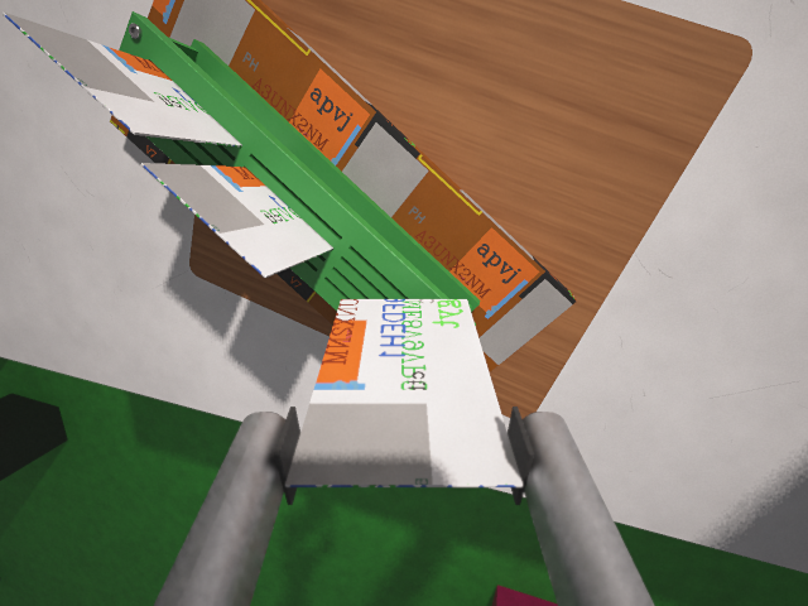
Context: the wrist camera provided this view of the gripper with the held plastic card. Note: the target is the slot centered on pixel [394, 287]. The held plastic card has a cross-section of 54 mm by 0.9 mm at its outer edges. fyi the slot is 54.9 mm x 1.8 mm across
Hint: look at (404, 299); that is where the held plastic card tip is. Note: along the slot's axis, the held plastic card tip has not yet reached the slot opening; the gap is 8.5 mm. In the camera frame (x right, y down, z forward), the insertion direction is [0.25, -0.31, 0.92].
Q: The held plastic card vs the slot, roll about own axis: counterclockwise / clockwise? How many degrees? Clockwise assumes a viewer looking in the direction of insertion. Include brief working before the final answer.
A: Across its leading end, its midline runs from (344, 299) to (463, 299)
Matched to the slot, that would run from (355, 265) to (447, 330)
So it's rolled about 39° counterclockwise
Answer: counterclockwise, 39°
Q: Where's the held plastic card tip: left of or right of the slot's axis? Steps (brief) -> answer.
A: Leading end at (404, 299), slot at (394, 287)
Gap along the axis ≈ 8.5 mm
Pushed straight in, it lands at (408, 294)
Its miss has a component of 14.3 px right
Scale that way ≈ 2.15 px/mm
Offset = 14.3 / 2.15 = 6.7 mm
Answer: right
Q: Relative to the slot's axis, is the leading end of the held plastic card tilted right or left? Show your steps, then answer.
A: Leading end at (404, 299)
50 mm back along its center line: (404, 378)
If it were straight, that would be at (363, 349)
The difference has a component of 37.8 px right
At about 3.12 px/mm, that's 37.8 / 3.12 = 12.1 mm
Its tail end leans asin(12.1 / 50) = 14° that way, so its leading end points left
Answer: left
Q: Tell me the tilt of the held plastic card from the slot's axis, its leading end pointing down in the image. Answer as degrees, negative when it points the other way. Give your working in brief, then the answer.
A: Leading end at (404, 299)
50 mm back along its center line: (404, 378)
If it were straight, that would be at (363, 349)
The difference has a component of 28.4 px down in the image
At about 2.89 px/mm, that's 28.4 / 2.89 = 9.8 mm
Its tail end leans asin(9.8 / 50) = 11° that way, so its leading end points up in the image
Answer: -11
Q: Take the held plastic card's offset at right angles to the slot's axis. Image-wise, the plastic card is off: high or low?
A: Low
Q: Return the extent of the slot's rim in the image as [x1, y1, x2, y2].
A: [349, 245, 439, 329]
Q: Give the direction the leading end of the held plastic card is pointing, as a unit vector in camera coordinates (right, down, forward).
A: [0.00, -0.50, 0.86]
